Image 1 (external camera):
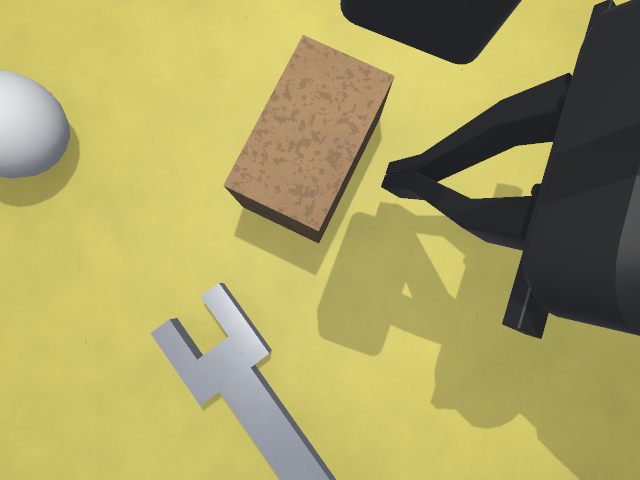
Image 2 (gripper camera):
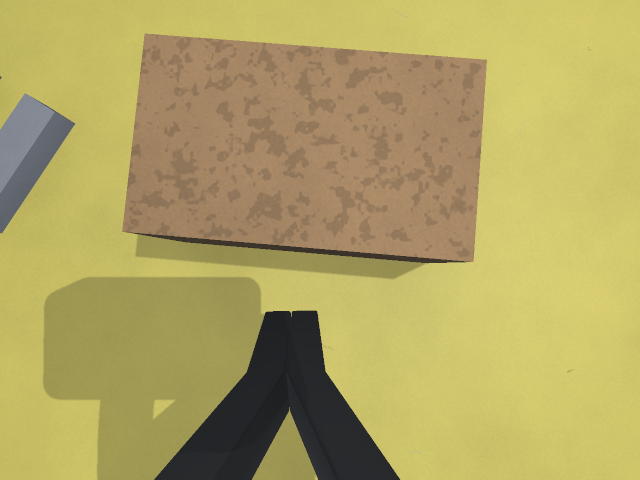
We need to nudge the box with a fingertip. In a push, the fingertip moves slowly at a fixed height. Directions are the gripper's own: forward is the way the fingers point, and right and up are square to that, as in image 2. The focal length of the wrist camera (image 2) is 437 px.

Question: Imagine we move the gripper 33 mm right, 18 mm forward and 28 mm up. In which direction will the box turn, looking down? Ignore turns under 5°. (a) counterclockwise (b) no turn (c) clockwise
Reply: a

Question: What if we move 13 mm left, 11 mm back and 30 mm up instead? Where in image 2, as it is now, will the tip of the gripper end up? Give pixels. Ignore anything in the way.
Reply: [225, 264]

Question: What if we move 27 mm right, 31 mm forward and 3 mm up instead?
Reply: [376, 261]

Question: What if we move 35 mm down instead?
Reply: [298, 415]

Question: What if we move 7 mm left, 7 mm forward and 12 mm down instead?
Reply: [272, 346]
